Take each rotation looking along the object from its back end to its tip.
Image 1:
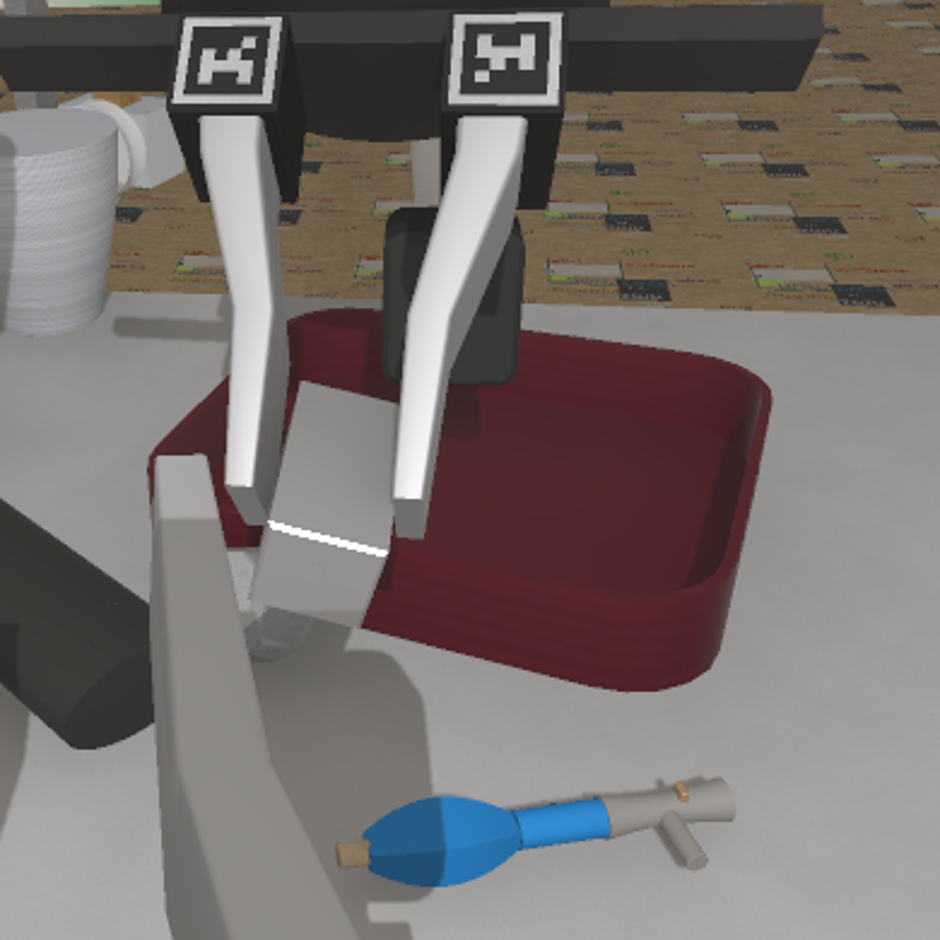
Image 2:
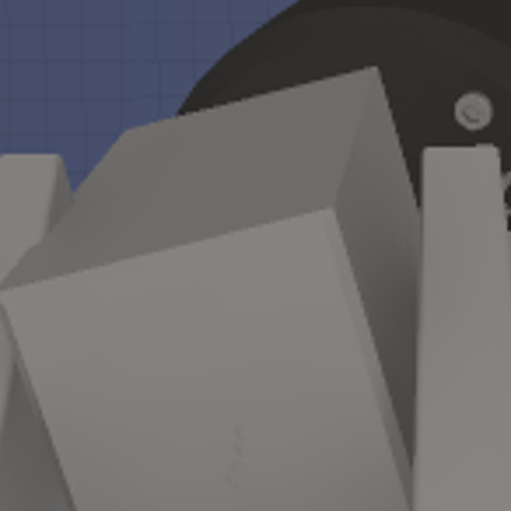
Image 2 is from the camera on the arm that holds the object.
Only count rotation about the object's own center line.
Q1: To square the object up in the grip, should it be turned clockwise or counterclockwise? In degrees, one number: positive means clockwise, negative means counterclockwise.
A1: 14
